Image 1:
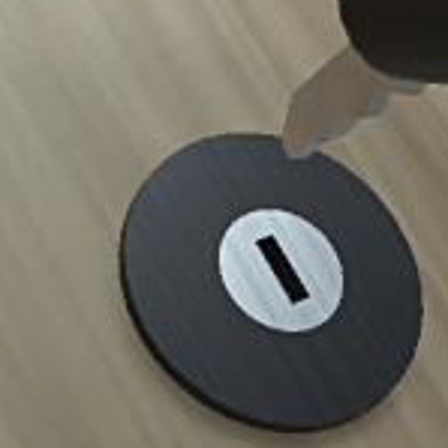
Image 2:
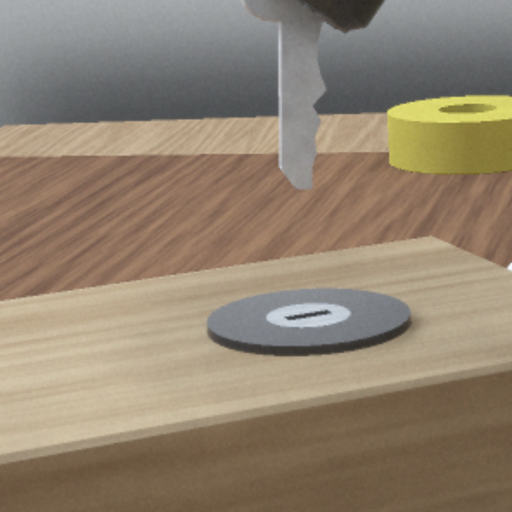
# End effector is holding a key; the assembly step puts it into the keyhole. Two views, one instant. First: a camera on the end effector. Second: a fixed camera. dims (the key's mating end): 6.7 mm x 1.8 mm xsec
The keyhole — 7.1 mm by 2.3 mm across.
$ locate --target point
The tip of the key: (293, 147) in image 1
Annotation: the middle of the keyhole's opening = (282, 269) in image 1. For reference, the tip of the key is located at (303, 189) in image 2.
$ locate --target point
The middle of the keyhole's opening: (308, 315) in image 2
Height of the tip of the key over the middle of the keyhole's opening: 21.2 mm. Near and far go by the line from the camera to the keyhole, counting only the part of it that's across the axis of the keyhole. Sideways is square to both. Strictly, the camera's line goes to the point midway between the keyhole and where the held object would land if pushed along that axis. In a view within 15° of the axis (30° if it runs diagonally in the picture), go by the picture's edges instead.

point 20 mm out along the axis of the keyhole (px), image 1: (383, 156)
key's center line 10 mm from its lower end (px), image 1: (366, 85)
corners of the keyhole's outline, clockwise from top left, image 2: (283, 317), (327, 310), (333, 313), (289, 320)
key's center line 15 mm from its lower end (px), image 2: (303, 83)
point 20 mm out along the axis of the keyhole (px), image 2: (300, 184)
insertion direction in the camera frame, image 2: [0.06, 0.98, 0.17]
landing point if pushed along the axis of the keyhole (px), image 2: (311, 333)
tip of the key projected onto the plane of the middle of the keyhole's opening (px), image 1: (189, 272)
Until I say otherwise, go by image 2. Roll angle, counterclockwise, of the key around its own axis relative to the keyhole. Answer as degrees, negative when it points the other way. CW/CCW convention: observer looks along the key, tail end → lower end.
-11.3
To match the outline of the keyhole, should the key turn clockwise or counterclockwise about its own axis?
counterclockwise
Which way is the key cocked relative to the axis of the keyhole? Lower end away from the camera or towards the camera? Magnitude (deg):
7.4 degrees towards
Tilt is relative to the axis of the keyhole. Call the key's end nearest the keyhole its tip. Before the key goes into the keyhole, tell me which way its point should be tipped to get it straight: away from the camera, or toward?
Away
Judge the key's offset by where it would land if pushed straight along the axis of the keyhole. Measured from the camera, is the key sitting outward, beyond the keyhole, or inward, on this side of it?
Inward
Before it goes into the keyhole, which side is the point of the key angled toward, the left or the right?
It's angled toward the left.
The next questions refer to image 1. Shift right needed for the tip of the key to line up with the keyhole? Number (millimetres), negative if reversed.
6.2
